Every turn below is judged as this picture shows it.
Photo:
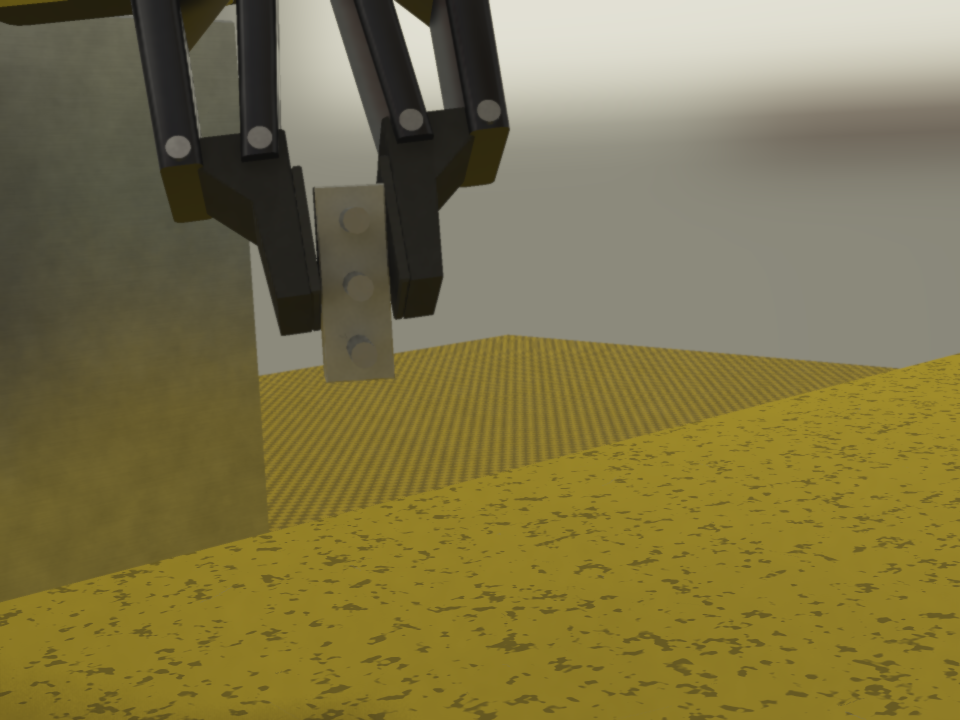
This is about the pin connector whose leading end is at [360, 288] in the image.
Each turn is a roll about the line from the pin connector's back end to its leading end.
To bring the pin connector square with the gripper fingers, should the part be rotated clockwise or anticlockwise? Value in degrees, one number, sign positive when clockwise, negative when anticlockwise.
-4

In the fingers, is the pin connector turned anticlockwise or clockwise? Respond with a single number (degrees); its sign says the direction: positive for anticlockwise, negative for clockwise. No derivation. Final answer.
-4
